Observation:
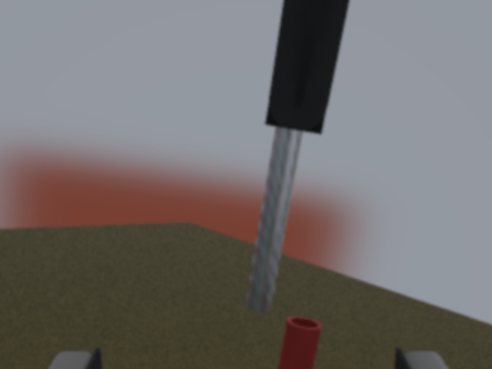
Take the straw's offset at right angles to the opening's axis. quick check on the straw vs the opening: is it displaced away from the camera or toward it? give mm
toward the camera, 9.6 mm

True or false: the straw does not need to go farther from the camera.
False

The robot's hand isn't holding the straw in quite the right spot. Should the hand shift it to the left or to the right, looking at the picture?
It should shift it to the right.
